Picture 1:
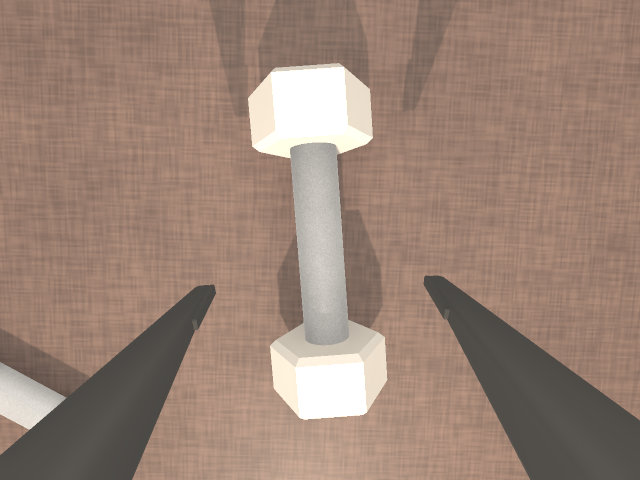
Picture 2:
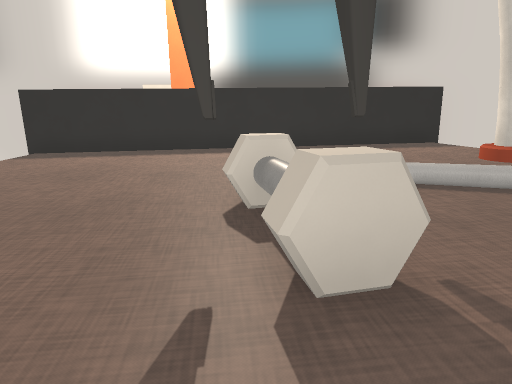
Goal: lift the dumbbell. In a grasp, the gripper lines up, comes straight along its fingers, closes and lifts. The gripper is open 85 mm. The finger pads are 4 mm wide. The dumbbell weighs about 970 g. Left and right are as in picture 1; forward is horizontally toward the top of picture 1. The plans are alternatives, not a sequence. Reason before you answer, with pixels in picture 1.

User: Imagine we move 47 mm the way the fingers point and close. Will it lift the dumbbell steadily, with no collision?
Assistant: Open fingertips: (239, 240) and (395, 234)
Their height above the table: 22 mm
Way in: clear.
The fingers overlap it by 19 mm from their tips.
Width at the pads: 23 mm
Once gripped, the pads press on it head-on.
Weight: about 970 g
Center of mass: (320, 244)
The pads can hold that.
Answer: Yes.

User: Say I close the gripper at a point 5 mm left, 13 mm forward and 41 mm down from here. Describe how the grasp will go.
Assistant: Open fingertips: (229, 247) and (388, 240)
Their height above the table: 26 mm
Way in: clear.
The fingers overlap it by 15 mm from their tips.
Width at the pads: 24 mm
Once gripped, the pads press on it head-on.
Weight: about 970 g
Center of mass: (320, 244)
The pads can hold that.
Answer: It's held firmly, and lifts cleanly.

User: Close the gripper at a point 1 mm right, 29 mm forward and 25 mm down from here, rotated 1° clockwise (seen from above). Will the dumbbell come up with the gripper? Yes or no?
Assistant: Open fingertips: (232, 214) and (409, 210)
Their height above the table: 41 mm
Way in: clear.
Between the pads: nothing. They close 2 mm short of it.
Answer: No

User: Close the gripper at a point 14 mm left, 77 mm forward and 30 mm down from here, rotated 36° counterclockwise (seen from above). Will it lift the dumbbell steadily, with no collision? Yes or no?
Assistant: Open fingertips: (222, 170) and (359, 57)
Their height above the table: 36 mm
Way in: clear.
The fingers overlap it by 20 mm from their tips.
They meet a corner or a slope.
That's too steep for friction to hold.
Answer: No

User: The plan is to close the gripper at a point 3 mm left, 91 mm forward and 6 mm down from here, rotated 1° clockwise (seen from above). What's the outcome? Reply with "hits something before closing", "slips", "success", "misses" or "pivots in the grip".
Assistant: Open fingertips: (207, 61) and (417, 56)
Their height above the table: 60 mm
Way in: clear.
Between the pads: nothing. They close 7 mm short of it.
Answer: misses
